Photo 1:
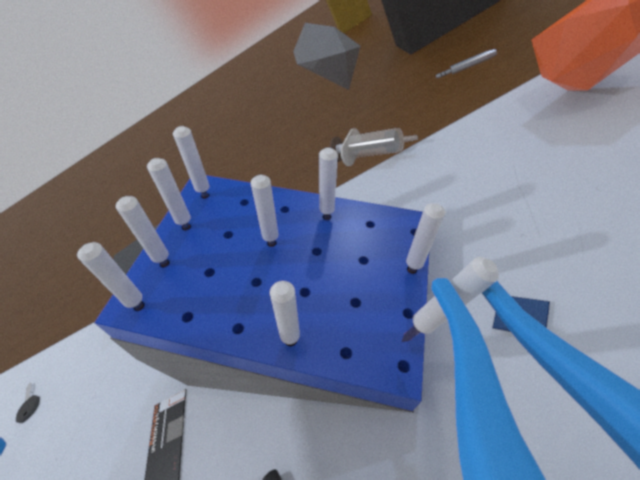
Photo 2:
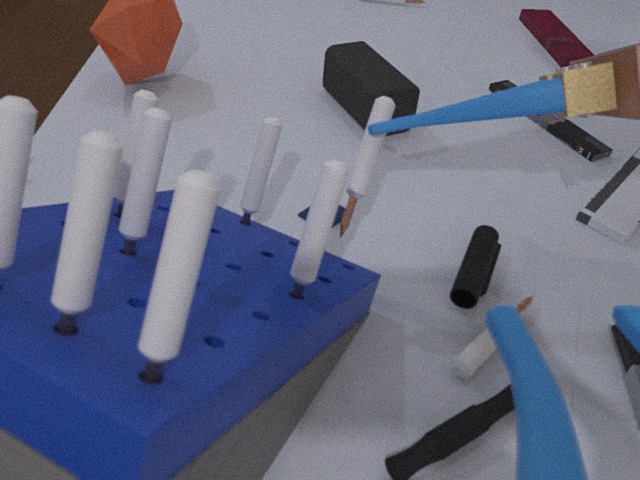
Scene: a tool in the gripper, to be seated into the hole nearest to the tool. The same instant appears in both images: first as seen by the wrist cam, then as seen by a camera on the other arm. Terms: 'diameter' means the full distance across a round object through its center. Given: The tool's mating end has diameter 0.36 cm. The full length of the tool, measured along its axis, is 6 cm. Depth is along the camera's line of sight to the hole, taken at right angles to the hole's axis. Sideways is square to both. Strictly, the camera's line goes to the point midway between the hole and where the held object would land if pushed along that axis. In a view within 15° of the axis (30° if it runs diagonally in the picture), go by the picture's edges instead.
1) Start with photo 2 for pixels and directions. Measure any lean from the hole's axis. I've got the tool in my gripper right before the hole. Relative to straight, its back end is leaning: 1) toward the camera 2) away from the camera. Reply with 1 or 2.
2
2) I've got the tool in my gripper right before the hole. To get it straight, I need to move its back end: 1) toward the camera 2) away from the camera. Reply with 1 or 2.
1
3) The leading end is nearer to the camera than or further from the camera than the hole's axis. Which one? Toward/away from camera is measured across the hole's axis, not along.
nearer
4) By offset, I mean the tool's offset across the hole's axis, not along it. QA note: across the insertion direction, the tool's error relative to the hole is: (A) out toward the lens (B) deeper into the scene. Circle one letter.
A
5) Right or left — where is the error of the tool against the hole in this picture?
Left
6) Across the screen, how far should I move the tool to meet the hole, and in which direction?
7 mm to the right
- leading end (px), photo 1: (401, 341)
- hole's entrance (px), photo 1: (403, 366)
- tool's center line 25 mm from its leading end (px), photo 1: (430, 316)
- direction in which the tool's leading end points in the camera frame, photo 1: [-0.25, 0.59, 0.77]
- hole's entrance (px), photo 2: (348, 266)
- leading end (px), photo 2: (340, 237)
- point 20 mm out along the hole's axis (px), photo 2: (362, 222)
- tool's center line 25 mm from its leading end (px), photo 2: (359, 180)
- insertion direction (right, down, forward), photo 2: [-0.29, 0.92, 0.27]
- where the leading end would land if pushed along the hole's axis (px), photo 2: (332, 263)
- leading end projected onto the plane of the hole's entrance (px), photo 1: (397, 351)
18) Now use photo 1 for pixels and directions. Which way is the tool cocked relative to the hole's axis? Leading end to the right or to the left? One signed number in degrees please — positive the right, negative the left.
-12
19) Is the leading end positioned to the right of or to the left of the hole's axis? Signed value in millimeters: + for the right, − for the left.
-5
